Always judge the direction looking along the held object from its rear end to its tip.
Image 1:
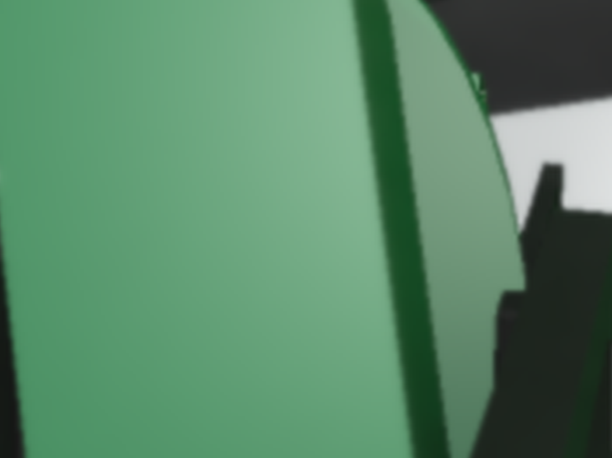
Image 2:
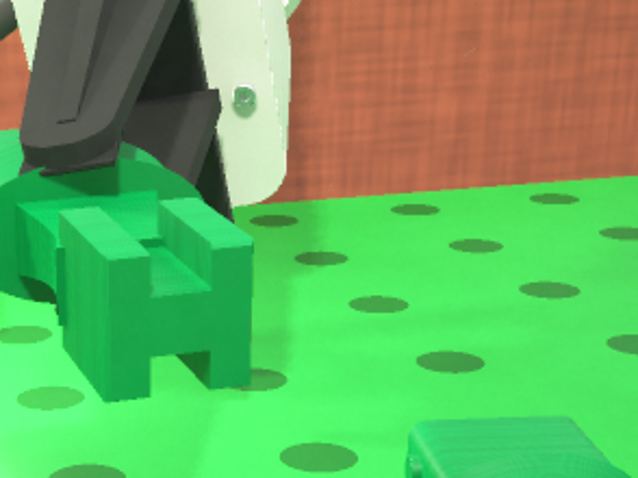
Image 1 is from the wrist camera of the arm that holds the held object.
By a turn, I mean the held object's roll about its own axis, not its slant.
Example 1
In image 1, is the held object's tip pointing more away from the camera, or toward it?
Away
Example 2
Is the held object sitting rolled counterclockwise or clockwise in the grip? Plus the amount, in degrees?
14.0° counterclockwise
